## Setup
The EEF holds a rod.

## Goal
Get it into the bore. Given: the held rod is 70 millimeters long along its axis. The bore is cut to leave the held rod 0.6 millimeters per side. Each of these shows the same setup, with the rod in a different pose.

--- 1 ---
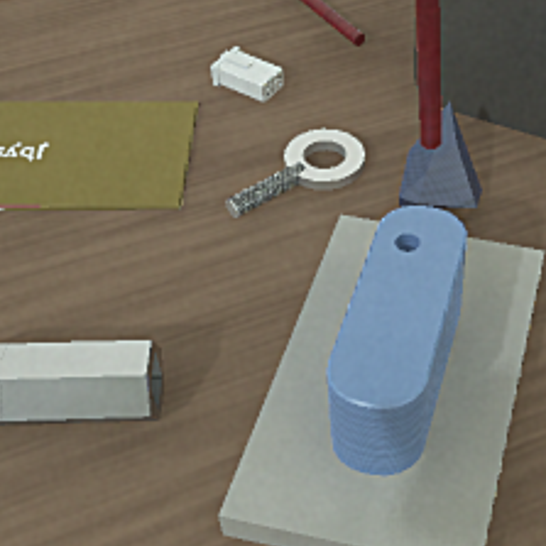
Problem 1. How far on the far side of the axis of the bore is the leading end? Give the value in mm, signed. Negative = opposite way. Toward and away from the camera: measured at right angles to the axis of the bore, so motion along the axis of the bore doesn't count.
2.3

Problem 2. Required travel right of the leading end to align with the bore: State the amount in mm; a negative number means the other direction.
-4.4

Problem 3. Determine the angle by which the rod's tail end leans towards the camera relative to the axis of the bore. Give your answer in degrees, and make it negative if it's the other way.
2

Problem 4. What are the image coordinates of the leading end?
(431, 142)

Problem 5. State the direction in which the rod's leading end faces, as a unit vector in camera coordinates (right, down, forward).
[0.02, 0.63, 0.78]

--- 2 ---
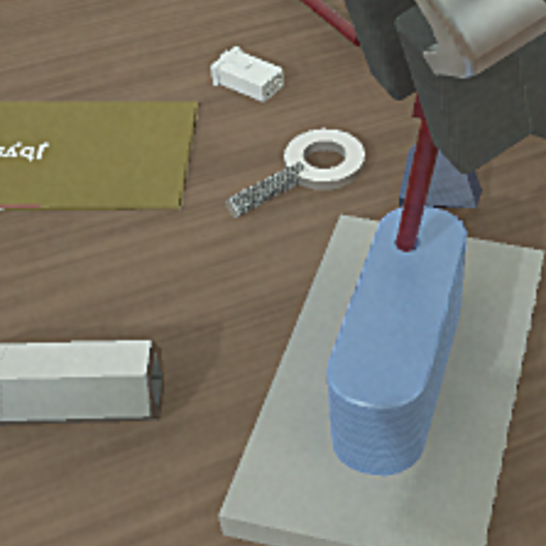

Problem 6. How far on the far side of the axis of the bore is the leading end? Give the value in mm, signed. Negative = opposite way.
-3.9

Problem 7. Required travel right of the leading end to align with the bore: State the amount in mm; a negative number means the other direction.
0.4

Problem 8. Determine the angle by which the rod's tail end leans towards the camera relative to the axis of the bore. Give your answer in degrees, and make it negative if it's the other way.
11

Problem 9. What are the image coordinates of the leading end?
(405, 243)

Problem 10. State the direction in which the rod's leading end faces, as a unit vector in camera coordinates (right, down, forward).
[-0.14, 0.49, 0.86]
